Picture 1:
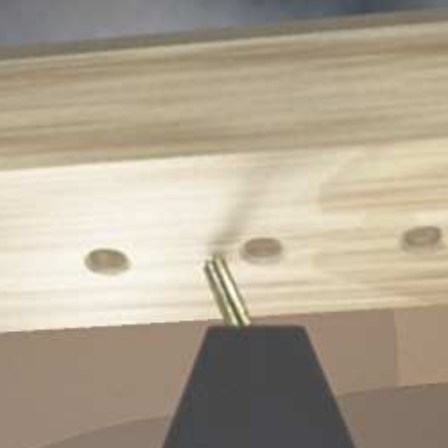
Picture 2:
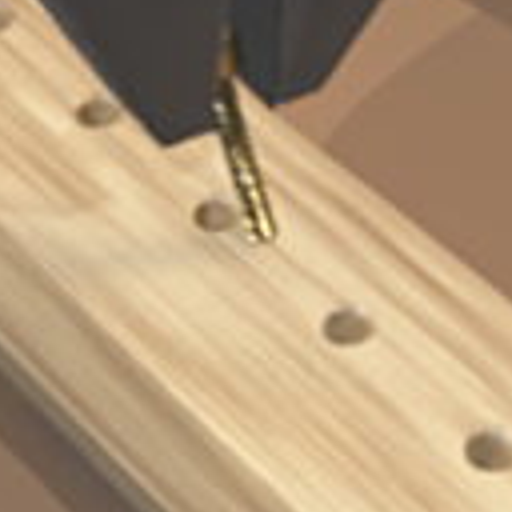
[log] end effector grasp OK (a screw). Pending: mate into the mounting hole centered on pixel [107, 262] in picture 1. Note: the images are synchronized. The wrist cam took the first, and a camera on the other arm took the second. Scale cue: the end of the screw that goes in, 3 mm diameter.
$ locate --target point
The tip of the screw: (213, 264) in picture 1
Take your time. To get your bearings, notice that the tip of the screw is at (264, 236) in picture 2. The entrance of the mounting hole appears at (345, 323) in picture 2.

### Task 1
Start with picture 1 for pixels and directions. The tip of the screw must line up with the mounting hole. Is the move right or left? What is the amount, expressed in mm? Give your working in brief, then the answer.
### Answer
Tip at (213, 264), mounting hole at (107, 262)
Gap along the axis ≈ 0.6 mm
Pushed straight in, it lands at (213, 260)
Its miss has a component of 105.6 px right
Scale that way ≈ 8.23 px/mm
Offset = 105.6 / 8.23 = 12.8 mm
Answer: 12.8 mm left
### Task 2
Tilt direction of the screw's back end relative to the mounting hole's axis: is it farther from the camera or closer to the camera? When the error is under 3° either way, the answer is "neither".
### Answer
Closer
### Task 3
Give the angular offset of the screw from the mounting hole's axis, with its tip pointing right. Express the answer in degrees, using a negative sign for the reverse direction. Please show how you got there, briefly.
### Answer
Tip at (213, 264)
10 mm back along its center line: (240, 325)
If it were straight, that would be at (211, 337)
The difference has a component of 27.1 px right
At about 8.75 px/mm, that's 27.1 / 8.75 = 3.1 mm
Its back end leans asin(3.1 / 10) = 18° that way, so its tip points left
Answer: -18
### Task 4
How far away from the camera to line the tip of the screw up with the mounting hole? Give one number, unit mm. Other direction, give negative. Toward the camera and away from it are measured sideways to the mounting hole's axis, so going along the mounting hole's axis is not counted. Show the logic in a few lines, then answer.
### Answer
Picture 1: tip at (213, 264), mounting hole at (107, 262)
Picture 2: tip at (264, 236), mounting hole at (345, 323)
Let g be the gap along the axis, d the offset away from picture 1's camera, and s the offset to the right in picture 1
s ≈ 12.8 mm
In picture 1 it looks -1.0 mm out along the axis: 0.83 g + 0.56 d - 0.04 s = -1.0
In picture 2 it looks -8.8 mm across the axis (right is positive): 0.83 d - 0.56 s = -8.8
Solving: g = 0.7 mm, d = -2.0 mm
Answer: 2.0
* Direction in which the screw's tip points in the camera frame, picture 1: [-0.33, -0.62, 0.72]
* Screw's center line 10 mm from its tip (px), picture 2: (236, 145)
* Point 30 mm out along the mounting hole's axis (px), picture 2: (378, 54)
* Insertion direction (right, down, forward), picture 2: [-0.09, 0.59, 0.80]
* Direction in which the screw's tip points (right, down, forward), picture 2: [0.22, 0.72, 0.66]
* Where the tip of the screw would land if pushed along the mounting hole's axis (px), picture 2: (264, 241)
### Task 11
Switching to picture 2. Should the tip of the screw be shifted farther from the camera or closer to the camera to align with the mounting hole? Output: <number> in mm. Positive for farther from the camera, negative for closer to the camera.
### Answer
-9.9
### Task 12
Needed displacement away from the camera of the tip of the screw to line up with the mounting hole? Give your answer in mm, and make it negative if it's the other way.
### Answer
-9.9
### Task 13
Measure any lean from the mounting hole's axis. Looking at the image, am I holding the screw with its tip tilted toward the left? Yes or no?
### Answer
No
